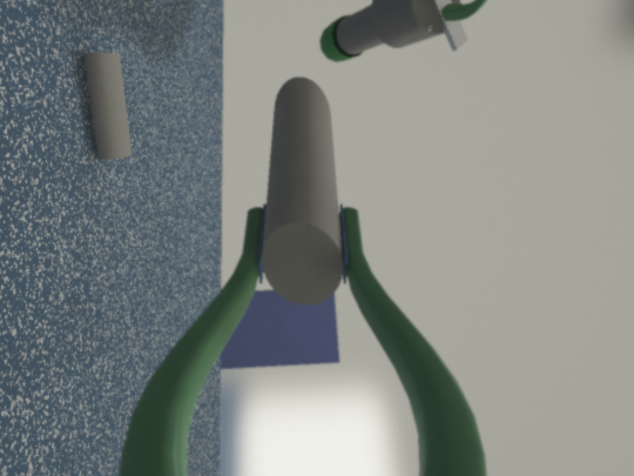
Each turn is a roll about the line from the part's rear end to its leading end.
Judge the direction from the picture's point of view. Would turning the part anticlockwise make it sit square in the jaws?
no
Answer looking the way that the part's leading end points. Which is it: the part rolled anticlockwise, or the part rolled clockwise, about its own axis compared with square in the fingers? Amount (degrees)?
anticlockwise, 6°
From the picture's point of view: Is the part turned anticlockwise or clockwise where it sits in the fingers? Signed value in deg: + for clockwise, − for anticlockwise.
-6
